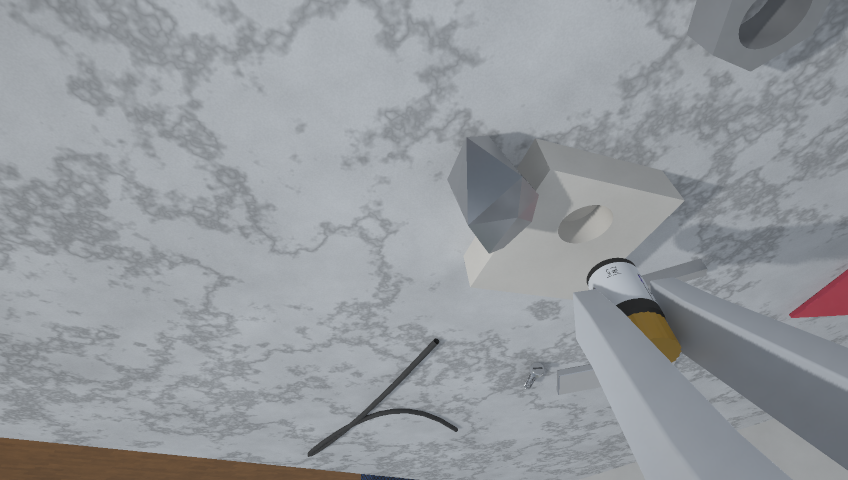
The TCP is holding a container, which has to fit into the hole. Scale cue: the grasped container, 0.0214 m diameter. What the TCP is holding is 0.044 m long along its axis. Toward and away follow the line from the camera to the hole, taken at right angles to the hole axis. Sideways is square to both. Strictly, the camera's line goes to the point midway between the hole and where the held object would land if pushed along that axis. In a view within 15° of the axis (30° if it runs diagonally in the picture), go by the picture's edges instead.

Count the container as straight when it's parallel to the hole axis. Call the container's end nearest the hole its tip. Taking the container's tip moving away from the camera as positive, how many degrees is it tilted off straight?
12°

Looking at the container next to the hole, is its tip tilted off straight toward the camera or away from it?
Its tip is tilted off away from the camera.

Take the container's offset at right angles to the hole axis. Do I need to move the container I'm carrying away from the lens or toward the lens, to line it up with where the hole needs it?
I need to move it toward the lens.

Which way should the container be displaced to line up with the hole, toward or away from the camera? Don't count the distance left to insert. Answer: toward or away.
toward

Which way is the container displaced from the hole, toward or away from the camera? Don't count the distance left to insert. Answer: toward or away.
away
